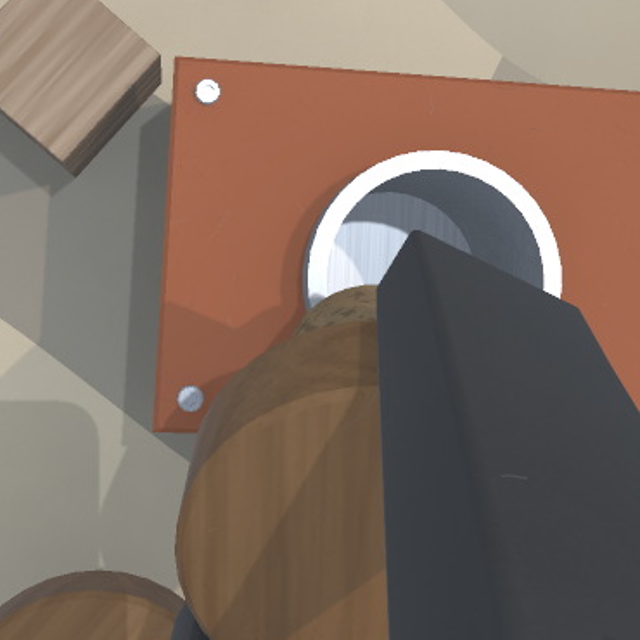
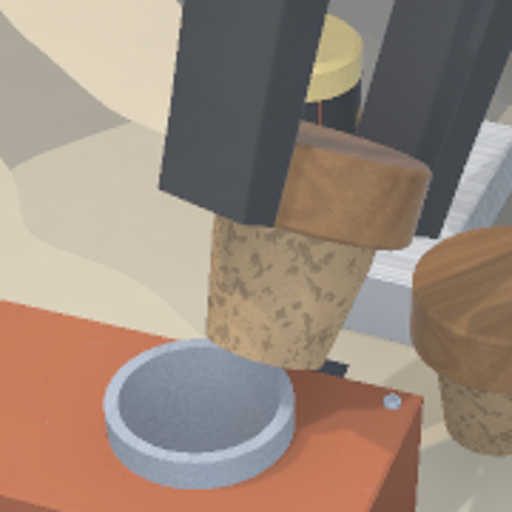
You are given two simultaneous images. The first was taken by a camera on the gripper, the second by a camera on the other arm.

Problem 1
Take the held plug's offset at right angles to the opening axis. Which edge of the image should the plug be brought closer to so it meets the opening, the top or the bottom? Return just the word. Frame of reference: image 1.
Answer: top
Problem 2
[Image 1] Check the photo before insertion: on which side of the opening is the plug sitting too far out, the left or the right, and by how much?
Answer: The left, 10.7 mm
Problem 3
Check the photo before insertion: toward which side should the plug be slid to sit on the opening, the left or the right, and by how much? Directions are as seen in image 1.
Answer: The right, 10.7 mm
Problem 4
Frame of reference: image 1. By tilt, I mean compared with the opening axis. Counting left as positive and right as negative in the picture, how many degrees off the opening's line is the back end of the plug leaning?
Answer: 8°
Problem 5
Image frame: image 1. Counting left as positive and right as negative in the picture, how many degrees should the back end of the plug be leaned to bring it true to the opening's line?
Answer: -8°
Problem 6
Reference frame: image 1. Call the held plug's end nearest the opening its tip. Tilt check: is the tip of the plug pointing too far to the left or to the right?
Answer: right
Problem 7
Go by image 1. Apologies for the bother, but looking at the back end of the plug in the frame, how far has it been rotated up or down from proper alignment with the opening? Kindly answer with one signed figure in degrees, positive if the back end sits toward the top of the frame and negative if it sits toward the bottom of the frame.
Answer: -28°
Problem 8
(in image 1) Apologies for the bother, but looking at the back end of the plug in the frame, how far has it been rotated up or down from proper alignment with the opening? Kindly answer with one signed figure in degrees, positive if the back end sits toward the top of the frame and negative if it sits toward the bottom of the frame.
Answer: -28°
